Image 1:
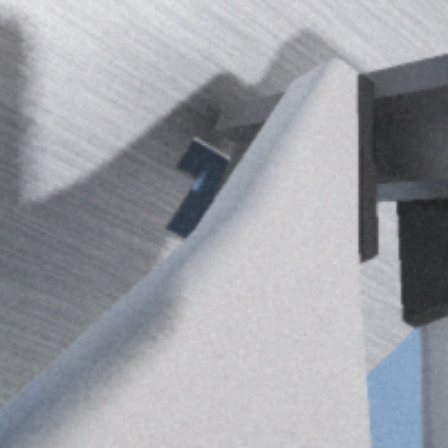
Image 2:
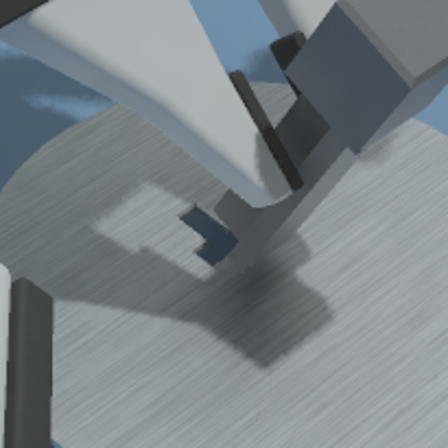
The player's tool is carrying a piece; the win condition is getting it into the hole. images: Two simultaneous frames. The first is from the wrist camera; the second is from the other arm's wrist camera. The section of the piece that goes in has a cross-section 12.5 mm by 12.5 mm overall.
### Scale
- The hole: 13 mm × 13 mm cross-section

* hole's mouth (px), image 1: (204, 197)
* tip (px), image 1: (239, 164)
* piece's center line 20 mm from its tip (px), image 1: (327, 152)
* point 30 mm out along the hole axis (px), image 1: (299, 282)
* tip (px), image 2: (241, 231)
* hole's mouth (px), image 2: (212, 228)
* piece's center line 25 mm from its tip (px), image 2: (294, 166)
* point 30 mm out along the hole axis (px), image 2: (222, 108)
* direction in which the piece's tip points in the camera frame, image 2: [-0.30, 0.50, 0.81]
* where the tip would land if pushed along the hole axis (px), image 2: (240, 247)
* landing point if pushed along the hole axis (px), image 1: (227, 156)
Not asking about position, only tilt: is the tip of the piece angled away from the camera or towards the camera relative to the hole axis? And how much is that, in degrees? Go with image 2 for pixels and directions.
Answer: 14.3° away
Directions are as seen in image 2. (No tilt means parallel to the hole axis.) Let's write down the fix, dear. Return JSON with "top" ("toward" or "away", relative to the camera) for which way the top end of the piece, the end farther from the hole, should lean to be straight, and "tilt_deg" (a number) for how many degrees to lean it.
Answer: {"top": "away", "tilt_deg": 14.3}
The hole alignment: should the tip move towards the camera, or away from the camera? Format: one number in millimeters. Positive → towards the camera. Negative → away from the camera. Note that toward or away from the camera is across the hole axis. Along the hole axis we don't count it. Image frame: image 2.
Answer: -4.2
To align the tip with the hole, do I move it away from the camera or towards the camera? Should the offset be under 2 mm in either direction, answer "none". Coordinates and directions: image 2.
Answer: away
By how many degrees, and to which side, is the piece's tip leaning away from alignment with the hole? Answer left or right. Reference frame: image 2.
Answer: 18.1 degrees, left
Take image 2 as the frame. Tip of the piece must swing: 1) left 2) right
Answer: 2
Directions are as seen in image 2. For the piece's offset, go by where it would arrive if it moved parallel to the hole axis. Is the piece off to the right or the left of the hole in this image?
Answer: The right
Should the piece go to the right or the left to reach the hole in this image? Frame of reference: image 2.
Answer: The left
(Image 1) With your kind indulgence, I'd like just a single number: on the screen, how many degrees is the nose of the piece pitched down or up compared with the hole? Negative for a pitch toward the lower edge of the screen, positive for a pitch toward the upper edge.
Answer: -18.8°
